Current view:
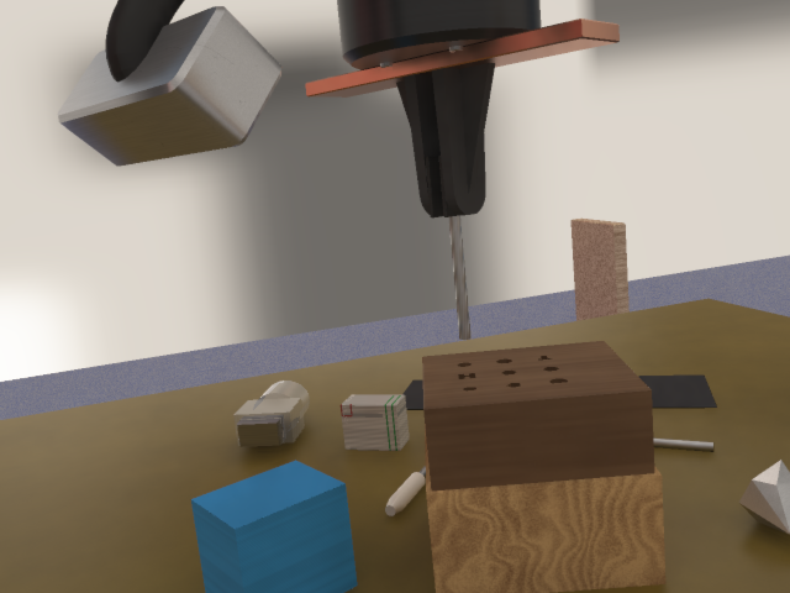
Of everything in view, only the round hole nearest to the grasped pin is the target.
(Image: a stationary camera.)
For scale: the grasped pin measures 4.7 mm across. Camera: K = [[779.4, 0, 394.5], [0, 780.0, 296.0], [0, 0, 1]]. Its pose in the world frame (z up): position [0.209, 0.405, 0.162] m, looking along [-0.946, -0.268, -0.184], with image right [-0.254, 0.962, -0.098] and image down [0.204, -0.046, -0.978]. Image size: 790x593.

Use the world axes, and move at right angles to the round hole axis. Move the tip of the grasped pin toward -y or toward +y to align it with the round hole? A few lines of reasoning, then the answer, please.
Move to the right ≈ -1.2 mm, along [-0.19, 0.98, 0.00]
Move away from the viewer ≈ 5.2 mm, along [-0.98, -0.19, 0.00]
y: -1.2 × 0.98 + 5.2 × -0.19 = -2.2 mm
Answer: -y
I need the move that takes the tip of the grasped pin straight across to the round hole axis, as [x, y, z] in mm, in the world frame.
[-4.8, -2.2, 0.0]
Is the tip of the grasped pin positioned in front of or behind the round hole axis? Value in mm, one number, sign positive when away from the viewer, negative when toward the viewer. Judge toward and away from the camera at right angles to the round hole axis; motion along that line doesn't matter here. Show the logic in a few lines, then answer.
Leading end at (465, 338), round hole at (464, 364)
Gap along the axis ≈ 12.4 mm
Pushed straight in, it lands at (467, 368)
Its miss has a component of 3.5 px toward the viewer
Scale that way ≈ 0.69 px/mm
Offset = 3.5 / 0.69 = 5.1 mm
Answer: -5.1
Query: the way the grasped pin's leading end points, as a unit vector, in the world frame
[-0.05, 0.00, -1.00]
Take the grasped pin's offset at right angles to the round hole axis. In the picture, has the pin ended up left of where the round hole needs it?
No
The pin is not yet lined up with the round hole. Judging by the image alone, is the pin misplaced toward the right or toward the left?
Toward the right
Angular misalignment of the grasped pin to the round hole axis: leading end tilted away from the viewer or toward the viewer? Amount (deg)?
3° away
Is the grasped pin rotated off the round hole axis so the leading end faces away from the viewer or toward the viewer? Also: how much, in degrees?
3° away
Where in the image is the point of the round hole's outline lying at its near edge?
(464, 366)
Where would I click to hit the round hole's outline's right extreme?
(471, 364)
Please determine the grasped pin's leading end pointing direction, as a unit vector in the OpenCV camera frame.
[0.11, 0.97, 0.24]
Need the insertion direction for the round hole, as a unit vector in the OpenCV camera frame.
[0.10, 0.98, 0.18]
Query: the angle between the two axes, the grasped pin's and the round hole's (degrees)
3
